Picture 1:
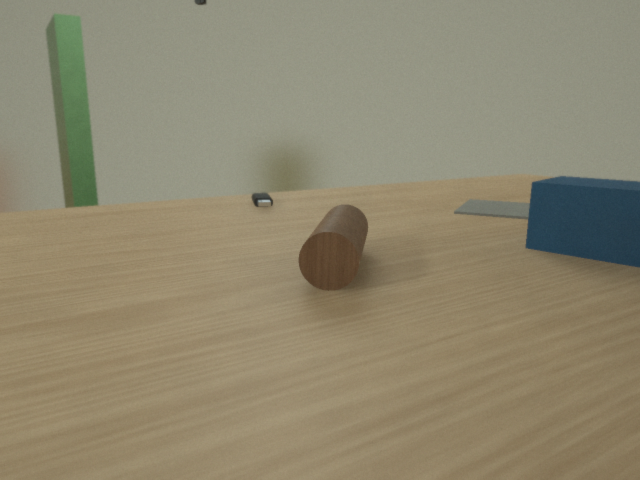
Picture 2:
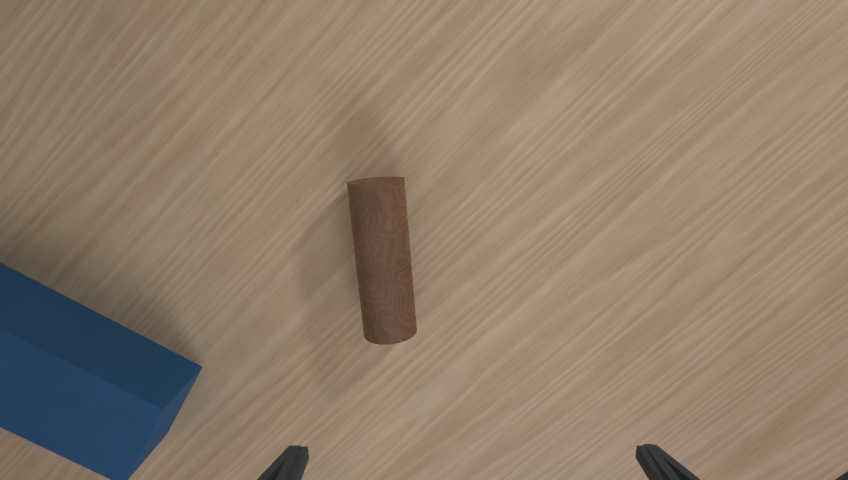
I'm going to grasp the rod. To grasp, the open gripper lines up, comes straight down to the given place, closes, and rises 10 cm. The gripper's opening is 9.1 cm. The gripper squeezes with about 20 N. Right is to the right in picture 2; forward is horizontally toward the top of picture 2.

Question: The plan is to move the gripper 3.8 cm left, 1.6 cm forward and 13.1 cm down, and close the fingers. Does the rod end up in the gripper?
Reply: Yes

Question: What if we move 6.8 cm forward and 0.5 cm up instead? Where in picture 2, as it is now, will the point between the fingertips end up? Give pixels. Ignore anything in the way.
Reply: (480, 216)

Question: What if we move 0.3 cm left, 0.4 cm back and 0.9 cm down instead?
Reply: (457, 441)
